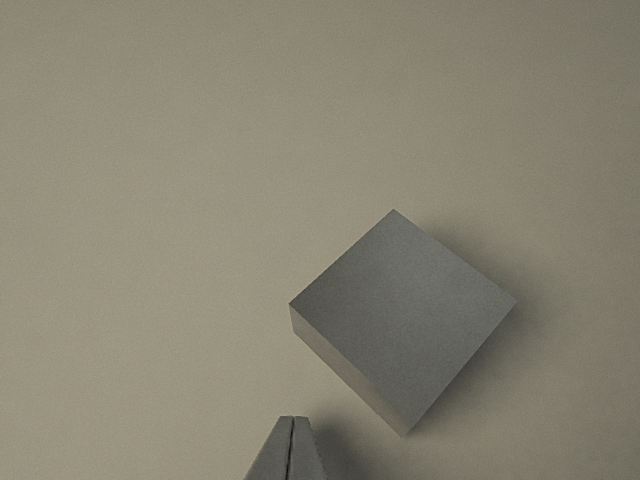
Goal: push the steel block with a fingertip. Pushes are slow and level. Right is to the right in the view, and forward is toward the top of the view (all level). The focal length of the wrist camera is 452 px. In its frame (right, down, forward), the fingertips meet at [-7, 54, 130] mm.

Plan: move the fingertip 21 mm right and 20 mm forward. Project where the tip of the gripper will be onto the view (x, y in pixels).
[362, 356]

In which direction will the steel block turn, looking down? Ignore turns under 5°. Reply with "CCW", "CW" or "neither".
neither

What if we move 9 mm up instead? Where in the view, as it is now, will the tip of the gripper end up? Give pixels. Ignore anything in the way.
[292, 420]
